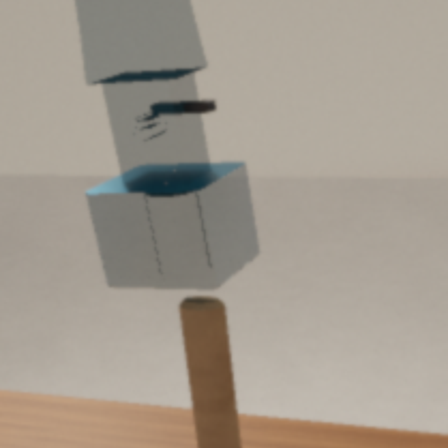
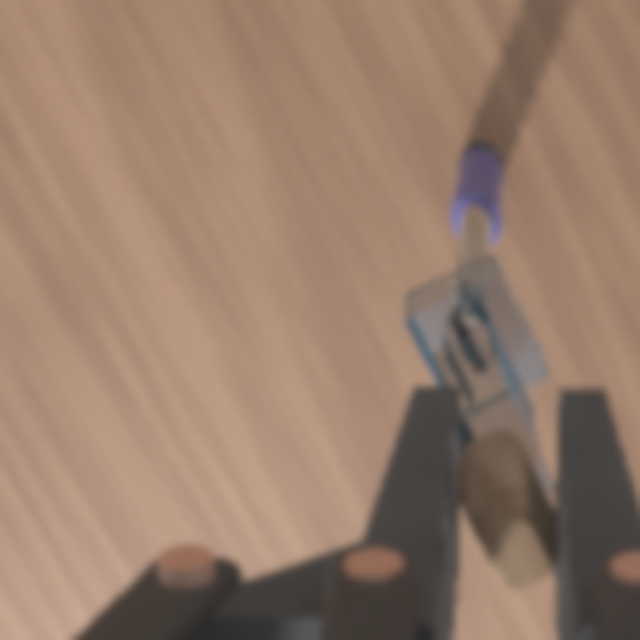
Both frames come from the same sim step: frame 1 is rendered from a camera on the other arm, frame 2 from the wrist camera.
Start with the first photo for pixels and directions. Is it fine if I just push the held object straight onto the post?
Not yet. Tilt the held object's rear end 3° to the right and 3° further from the camera, pivoting on its leading end. Shift the held object 2 mm to the right and 1 mm nearer to the camera. Then guide it straight on.
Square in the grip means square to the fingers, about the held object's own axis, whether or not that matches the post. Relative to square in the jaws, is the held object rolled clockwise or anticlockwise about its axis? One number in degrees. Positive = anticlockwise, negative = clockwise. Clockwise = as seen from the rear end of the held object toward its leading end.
+26
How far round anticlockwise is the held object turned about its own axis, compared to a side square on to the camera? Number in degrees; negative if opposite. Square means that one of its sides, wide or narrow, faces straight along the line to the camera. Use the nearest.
-32
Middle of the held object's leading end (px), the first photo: [185, 270]
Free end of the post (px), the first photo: [201, 299]
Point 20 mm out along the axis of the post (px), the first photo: [183, 157]
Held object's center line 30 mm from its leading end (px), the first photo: [142, 49]
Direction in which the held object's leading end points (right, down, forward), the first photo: [0.10, 0.89, 0.45]
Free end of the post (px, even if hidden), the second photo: [468, 302]
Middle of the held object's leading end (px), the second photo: [472, 322]
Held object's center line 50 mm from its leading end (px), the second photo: [496, 443]
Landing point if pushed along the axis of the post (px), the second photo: [473, 314]
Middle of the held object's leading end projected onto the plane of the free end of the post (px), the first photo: [189, 298]
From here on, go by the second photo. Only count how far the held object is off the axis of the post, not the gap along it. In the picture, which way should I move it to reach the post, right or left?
left
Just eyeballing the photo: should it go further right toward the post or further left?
It should go further left.
